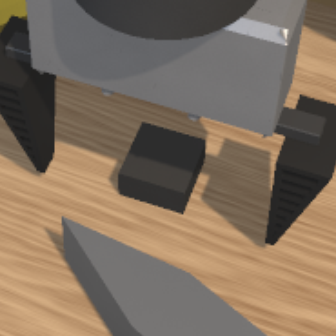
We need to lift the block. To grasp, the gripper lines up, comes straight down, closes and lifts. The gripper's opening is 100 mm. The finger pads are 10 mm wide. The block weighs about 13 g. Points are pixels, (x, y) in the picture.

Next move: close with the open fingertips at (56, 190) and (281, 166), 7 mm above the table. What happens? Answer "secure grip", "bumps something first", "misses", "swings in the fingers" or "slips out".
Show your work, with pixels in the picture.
Way in: clear.
The fingers overlap it by 9 mm from their tips.
Width at the pads: 36 mm
Once gripped, the pads press on it about 10° from head-on.
Weight: about 13 g
Center of mass: (162, 167), 7 mm horizontally from the middle of where it's gripped
The pads can hold that.
Answer: secure grip
